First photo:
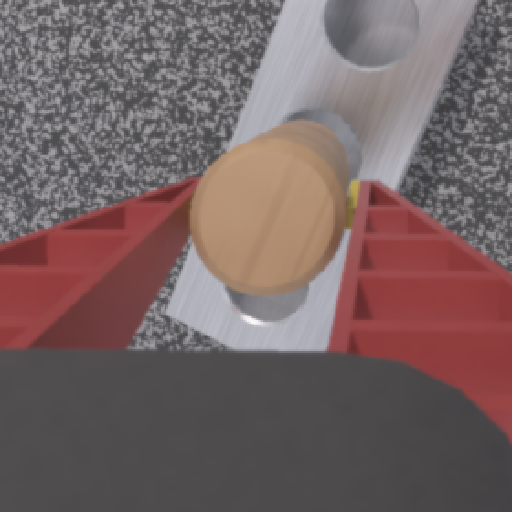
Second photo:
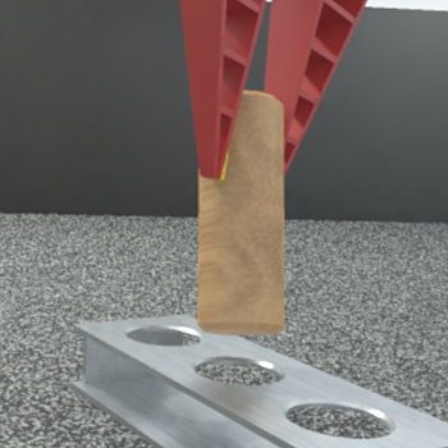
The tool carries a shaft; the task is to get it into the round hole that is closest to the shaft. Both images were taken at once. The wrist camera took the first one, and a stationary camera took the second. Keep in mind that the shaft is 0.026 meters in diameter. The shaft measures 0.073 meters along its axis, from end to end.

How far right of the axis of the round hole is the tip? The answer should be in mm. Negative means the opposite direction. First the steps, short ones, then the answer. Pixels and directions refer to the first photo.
Tip at (300, 168), round hole at (314, 155)
Gap along the axis ≈ 11.8 mm
Pushed straight in, it lands at (314, 155)
Its miss has a component of 0.2 px right
Scale that way ≈ 3.4 px/mm
Offset = 0.2 / 3.4 = 0.1 mm
=> +0.1
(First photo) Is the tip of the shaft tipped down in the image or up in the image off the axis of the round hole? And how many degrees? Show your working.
Tip at (300, 168)
50 mm back along its center line: (281, 197)
If it were straight, that would be at (216, 249)
The difference has a component of 51.3 px up in the image
At about 4.85 px/mm, that's 51.3 / 4.85 = 10.6 mm
Its rear end leans asin(10.6 / 50) = 12° that way, so its tip points down in the image
=> 12° down
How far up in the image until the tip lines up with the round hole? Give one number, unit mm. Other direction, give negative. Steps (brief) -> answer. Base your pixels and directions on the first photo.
Tip at (300, 168), round hole at (314, 155)
Gap along the axis ≈ 11.8 mm
Pushed straight in, it lands at (314, 155)
Its miss has a component of 0.2 px up in the image
Scale that way ≈ 3.43 px/mm
Offset = 0.2 / 3.43 = 0.1 mm
=> -0.1
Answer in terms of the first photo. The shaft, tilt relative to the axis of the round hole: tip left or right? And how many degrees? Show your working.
Tip at (300, 168)
50 mm back along its center line: (281, 197)
If it were straight, that would be at (216, 249)
The difference has a component of 60.9 px right
At about 4.78 px/mm, that's 60.9 / 4.78 = 12.7 mm
Its rear end leans asin(12.7 / 50) = 15° that way, so its tip points left
=> 15° left
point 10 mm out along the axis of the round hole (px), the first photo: (302, 166)
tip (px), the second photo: (240, 332)
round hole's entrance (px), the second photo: (237, 370)
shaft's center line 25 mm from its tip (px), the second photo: (240, 251)
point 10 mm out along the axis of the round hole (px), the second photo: (239, 338)
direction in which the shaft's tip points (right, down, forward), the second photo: [-0.04, 0.98, -0.18]
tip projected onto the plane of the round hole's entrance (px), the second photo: (237, 370)
